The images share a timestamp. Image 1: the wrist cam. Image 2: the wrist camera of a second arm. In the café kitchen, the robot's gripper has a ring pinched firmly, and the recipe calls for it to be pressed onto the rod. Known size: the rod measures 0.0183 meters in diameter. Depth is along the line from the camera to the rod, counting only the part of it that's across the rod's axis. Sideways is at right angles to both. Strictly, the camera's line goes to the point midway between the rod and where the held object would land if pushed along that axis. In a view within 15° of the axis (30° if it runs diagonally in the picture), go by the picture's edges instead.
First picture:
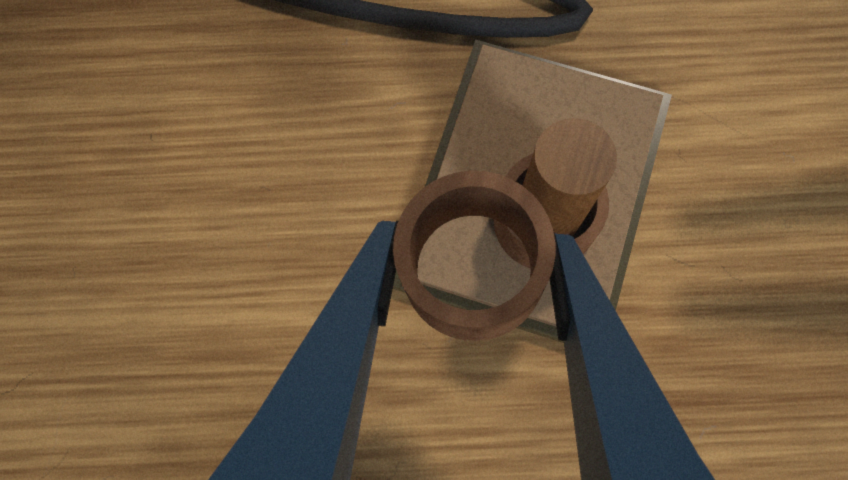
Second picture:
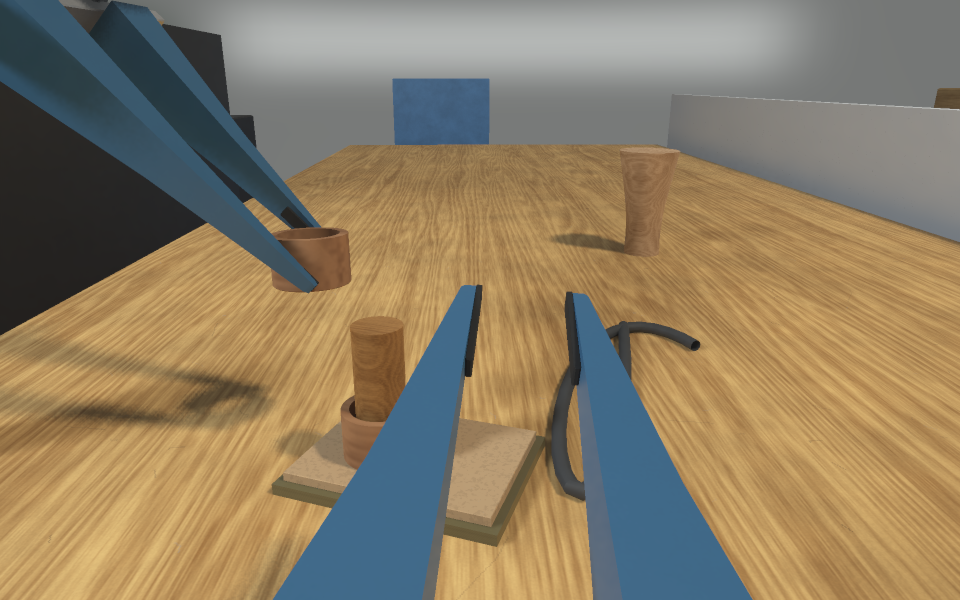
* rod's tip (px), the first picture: (575, 155)
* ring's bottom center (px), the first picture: (473, 269)
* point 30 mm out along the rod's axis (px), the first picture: (605, 93)
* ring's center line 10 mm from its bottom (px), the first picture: (473, 258)
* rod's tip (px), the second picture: (376, 325)
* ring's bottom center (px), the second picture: (312, 282)
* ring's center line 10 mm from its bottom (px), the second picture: (310, 256)
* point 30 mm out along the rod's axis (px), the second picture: (372, 240)
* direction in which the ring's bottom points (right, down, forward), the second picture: [0.01, 0.96, 0.27]
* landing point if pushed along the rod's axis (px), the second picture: (314, 302)
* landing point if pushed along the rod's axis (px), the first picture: (471, 278)
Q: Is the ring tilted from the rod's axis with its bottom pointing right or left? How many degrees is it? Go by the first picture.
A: 2 degrees right
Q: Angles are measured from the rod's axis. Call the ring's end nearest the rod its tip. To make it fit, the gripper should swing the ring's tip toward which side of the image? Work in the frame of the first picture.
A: Left
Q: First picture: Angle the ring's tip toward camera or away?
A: toward
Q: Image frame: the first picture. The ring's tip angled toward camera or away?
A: away
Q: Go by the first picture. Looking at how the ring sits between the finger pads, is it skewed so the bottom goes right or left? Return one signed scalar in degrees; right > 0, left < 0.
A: 3
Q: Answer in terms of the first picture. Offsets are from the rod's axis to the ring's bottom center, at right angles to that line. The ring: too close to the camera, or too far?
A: Too close
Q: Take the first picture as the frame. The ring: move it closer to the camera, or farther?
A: Farther
